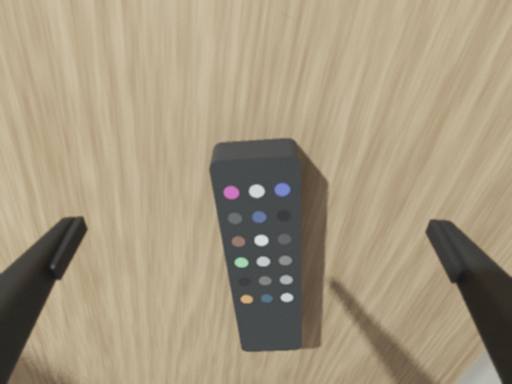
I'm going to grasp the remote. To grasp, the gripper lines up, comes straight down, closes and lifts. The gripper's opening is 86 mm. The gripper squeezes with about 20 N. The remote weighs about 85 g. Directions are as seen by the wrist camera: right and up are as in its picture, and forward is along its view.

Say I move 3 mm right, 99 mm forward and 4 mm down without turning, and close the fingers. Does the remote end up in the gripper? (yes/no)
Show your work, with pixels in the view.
Open fingertips: [179, 215] and [346, 216]
Their height above the table: 10 mm
Way in: clear.
The fingers overlap it by 7 mm from their tips.
Width at the pads: 41 mm
Once gripped, the pads press on it head-on.
Weight: about 85 g
Center of mass: [264, 264], 39 mm horizontally from the middle of where it's gripped
The pads can hold that.
Answer: yes
